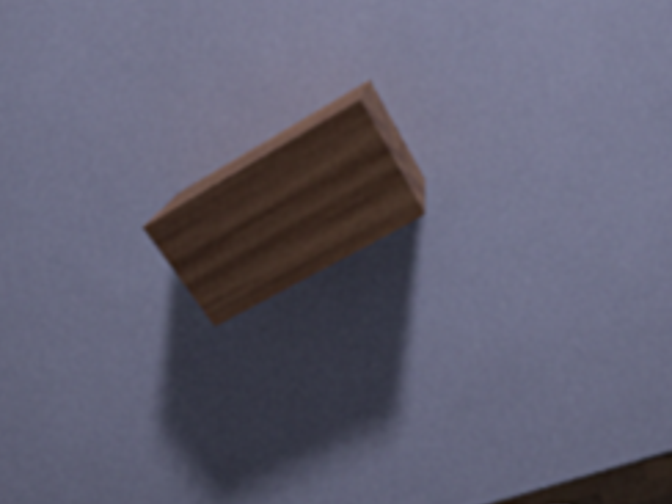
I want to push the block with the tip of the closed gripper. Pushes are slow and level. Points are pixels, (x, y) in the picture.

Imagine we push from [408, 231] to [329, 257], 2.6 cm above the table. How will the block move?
It slides along with almost no turn.
